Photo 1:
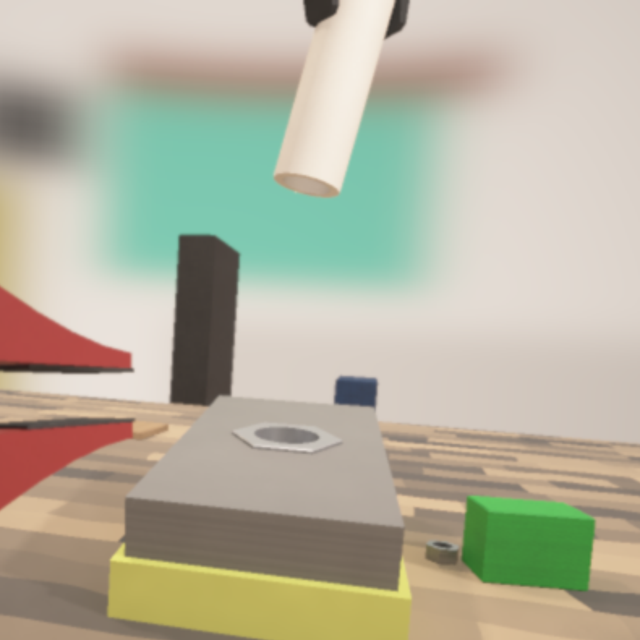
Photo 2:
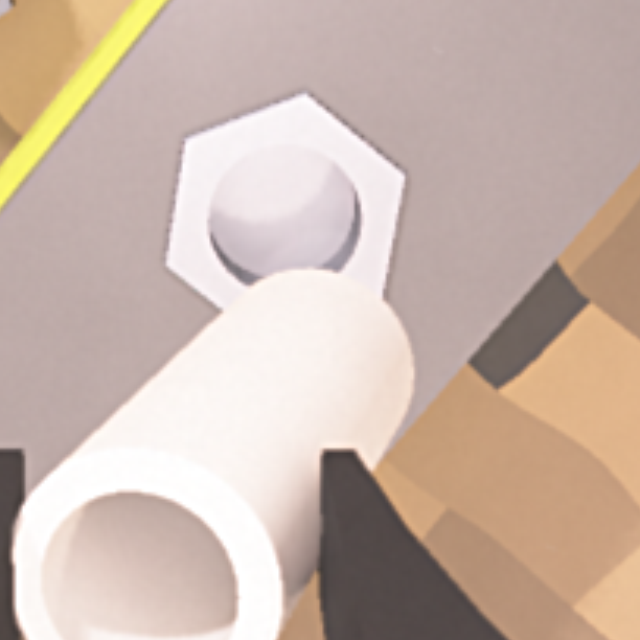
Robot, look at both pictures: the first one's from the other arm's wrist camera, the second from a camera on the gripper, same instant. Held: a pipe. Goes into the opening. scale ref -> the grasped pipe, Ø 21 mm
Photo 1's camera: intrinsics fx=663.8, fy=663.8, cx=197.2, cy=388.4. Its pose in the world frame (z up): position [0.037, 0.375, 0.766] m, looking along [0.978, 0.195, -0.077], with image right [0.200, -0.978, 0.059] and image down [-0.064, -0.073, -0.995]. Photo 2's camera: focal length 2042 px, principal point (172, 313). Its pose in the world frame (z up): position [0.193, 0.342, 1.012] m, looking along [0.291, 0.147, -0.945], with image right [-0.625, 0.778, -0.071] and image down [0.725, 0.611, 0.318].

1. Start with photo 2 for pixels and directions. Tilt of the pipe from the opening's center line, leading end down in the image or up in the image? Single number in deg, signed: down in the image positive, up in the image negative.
0
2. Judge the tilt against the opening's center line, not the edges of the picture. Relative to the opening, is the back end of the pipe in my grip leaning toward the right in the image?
No
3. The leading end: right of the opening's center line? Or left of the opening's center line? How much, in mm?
1.5 mm left
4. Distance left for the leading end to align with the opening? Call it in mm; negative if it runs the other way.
-1.5
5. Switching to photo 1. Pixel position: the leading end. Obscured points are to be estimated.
(306, 185)
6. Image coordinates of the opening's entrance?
(286, 434)
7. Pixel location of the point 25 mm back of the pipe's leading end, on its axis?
(328, 105)
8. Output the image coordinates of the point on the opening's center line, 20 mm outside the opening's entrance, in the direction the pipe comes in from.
(290, 375)
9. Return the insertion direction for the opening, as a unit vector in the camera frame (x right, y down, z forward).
[-0.04, 0.98, 0.19]
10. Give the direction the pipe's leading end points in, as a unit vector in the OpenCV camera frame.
[-0.27, 0.96, 0.06]
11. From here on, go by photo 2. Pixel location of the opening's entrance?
(284, 220)
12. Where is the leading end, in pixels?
(311, 369)
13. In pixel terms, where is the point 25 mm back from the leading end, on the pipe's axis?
(257, 438)
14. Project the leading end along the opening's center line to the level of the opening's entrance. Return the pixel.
(274, 221)
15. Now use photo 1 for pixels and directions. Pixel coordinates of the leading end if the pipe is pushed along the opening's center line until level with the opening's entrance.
(290, 434)
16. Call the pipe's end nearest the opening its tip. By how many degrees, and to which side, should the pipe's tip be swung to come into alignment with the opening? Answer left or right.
12 degrees, right
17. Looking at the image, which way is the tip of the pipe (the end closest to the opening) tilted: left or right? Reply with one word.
left
